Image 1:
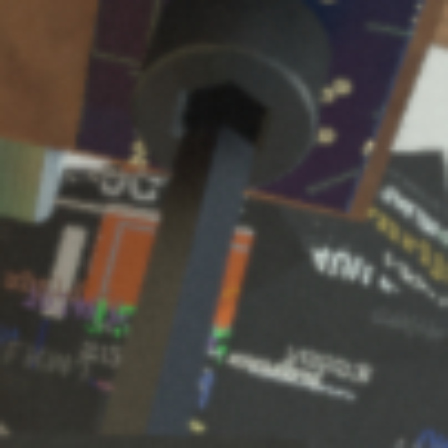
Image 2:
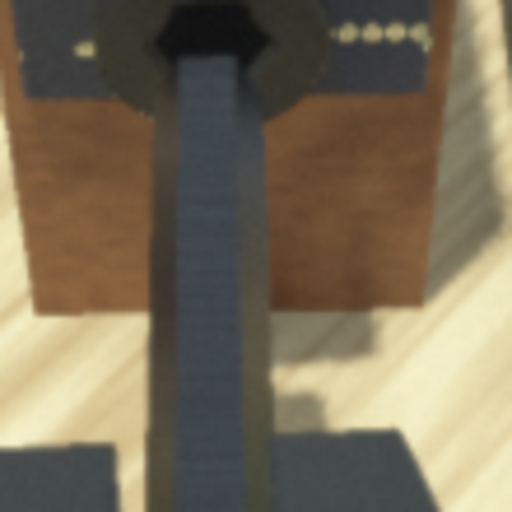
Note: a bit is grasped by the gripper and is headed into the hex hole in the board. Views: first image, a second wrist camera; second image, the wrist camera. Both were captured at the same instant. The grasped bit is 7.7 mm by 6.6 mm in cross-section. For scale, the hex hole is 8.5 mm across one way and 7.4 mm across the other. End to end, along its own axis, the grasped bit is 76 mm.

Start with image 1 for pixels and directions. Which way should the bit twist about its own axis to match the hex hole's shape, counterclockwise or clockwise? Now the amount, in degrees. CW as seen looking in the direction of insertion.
0°
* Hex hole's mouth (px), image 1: [221, 122]
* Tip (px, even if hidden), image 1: [215, 152]
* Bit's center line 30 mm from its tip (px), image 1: [153, 399]
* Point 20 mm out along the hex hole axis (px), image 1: [182, 273]
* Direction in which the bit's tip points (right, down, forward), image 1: [0.27, -0.76, 0.59]
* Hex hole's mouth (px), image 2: [211, 49]
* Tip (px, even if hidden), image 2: [207, 88]
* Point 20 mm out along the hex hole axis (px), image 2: [212, 252]
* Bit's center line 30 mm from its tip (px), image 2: [210, 429]
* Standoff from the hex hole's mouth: 4 mm
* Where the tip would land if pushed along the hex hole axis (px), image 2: [207, 47]
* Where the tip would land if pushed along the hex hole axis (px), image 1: [223, 120]
